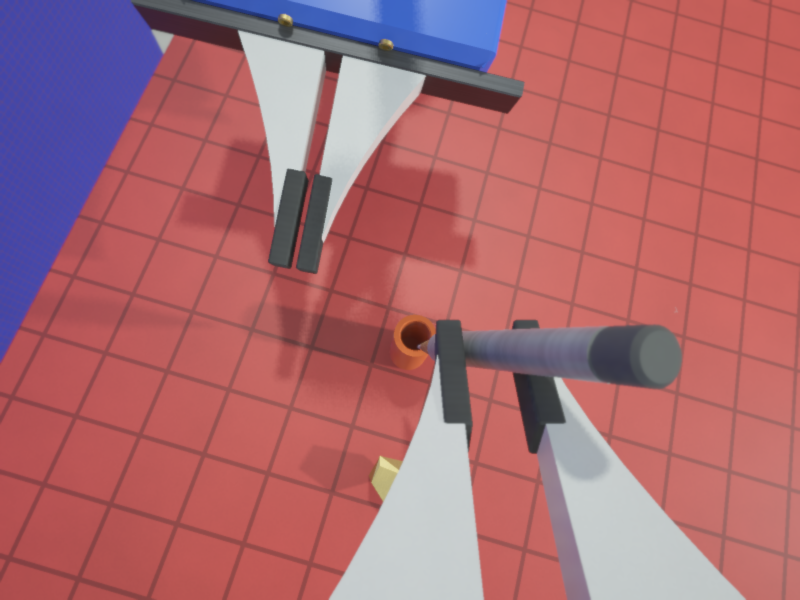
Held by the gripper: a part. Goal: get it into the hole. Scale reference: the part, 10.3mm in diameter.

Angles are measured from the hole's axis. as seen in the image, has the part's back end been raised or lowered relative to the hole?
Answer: it's been lowered.

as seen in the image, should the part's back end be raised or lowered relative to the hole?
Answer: it should be raised.

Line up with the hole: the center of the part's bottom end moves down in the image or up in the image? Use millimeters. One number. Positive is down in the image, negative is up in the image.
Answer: -6.4

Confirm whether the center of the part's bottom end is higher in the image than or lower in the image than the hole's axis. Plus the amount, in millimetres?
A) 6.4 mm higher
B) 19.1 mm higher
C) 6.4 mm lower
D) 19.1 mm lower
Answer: C

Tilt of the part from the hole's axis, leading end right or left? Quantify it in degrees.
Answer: Left, 14 degrees

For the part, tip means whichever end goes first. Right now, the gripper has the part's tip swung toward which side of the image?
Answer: Left

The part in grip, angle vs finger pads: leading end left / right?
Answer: Left

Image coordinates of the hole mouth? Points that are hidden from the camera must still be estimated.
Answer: (415, 335)

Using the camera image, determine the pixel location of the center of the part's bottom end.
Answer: (418, 346)

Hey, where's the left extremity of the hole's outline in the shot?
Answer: (400, 335)

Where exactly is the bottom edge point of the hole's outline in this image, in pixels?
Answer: (415, 350)

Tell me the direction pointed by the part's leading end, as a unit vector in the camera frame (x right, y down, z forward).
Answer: [-0.31, 0.07, 0.95]

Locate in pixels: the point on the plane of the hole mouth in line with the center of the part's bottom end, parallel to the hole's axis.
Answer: (416, 351)
